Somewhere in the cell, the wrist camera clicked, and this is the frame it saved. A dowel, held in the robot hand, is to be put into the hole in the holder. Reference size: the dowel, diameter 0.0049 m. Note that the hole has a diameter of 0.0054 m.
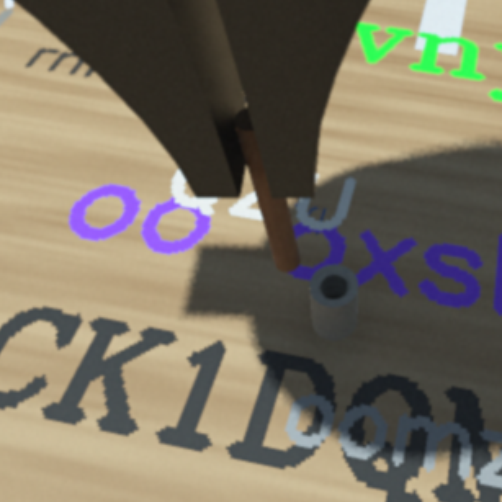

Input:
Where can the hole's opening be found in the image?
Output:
[333, 285]
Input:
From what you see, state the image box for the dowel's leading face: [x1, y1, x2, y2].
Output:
[275, 250, 300, 272]
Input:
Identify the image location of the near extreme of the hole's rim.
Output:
[335, 297]
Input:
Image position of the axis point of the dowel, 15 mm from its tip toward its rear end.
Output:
[276, 217]
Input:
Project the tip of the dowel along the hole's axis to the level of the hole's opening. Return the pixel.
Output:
[288, 266]
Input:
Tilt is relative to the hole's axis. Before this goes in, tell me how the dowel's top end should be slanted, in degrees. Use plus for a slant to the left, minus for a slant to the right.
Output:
-4°
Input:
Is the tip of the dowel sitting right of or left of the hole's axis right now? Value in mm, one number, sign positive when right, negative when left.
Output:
-8
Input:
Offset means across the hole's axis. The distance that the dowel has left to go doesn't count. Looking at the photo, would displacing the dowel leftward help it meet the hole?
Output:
No
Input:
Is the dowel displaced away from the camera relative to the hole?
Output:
Yes
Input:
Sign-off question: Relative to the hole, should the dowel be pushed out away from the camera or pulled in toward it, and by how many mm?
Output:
In toward the camera, 5 mm
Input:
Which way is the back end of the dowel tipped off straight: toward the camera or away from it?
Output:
The back end is tipped toward the camera.
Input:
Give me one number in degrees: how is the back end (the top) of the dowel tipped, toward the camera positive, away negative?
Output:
+3°
